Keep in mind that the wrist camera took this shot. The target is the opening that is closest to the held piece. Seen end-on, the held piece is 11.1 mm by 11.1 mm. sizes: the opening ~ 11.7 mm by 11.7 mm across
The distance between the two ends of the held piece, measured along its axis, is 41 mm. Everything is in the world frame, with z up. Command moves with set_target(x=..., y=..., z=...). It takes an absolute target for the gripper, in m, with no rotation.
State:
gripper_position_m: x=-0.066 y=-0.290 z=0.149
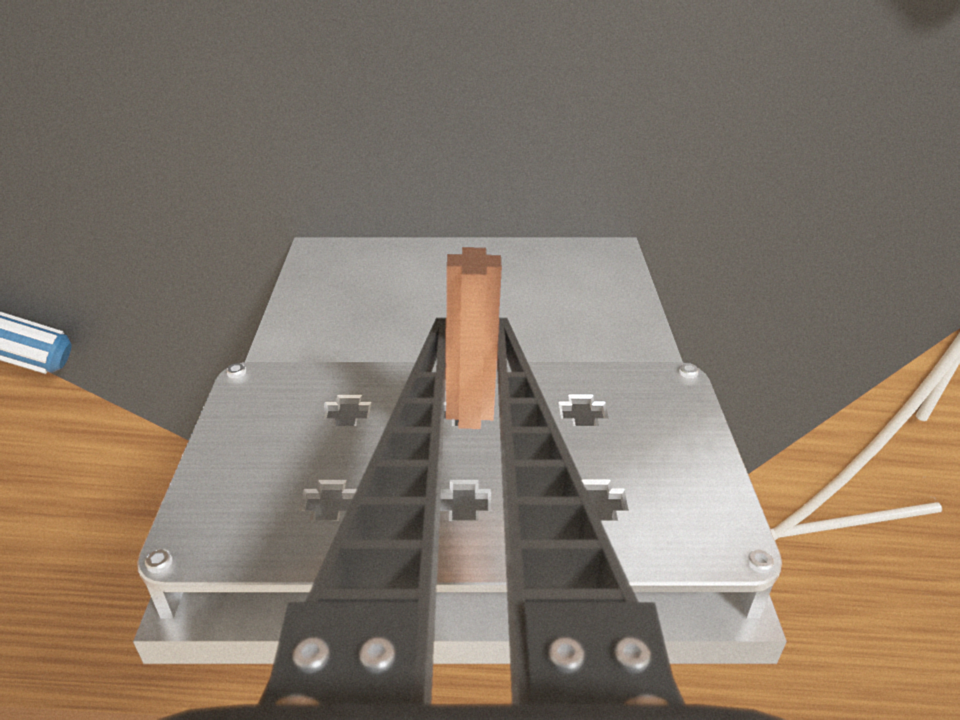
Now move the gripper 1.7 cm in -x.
set_target(x=-0.083, y=-0.290, z=0.149)
